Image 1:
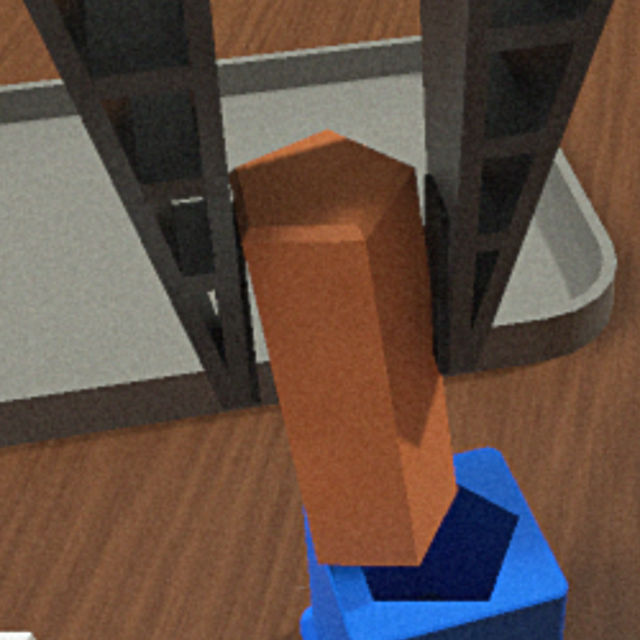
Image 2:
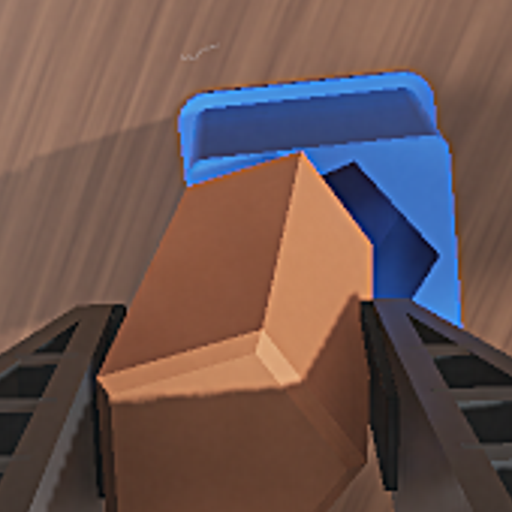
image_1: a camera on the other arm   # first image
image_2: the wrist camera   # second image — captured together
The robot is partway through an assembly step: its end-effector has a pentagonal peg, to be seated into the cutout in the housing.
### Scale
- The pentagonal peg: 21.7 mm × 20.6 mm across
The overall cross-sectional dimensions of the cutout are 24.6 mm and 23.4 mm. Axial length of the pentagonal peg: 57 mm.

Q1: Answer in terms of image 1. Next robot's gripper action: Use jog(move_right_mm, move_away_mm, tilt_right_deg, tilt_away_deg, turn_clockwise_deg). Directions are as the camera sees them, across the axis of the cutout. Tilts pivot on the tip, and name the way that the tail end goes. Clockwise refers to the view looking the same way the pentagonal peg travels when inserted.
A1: jog(7.3, -2.5, 6, 1, -5)
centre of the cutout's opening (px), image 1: [430, 538]
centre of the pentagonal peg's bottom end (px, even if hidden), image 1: [377, 516]
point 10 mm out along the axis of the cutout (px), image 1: [430, 488]
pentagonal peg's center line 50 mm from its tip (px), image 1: [324, 232]
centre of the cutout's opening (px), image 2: [329, 267]
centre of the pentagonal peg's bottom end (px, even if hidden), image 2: [271, 241]
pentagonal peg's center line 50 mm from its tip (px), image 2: [227, 426]
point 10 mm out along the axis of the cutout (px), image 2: [335, 296]
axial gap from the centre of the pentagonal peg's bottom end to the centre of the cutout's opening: 2 mm
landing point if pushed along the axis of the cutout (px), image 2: [271, 236]
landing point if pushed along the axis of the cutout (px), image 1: [377, 525]
